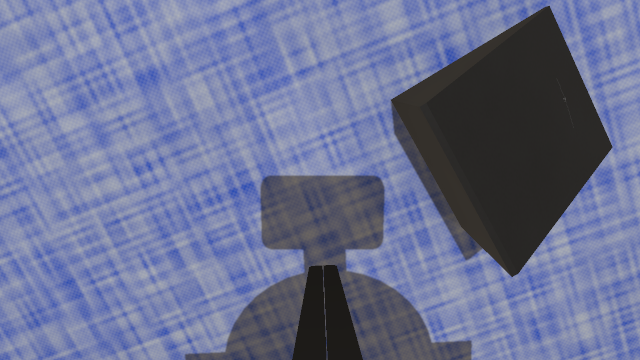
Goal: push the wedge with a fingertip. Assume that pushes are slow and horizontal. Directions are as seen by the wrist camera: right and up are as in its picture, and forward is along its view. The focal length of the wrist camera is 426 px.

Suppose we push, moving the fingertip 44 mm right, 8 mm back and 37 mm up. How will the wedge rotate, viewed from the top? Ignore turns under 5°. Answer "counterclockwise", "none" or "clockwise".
clockwise

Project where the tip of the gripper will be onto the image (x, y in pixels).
(477, 146)

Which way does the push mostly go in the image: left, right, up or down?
right

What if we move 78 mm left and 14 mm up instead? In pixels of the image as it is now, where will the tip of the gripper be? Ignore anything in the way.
(65, 225)
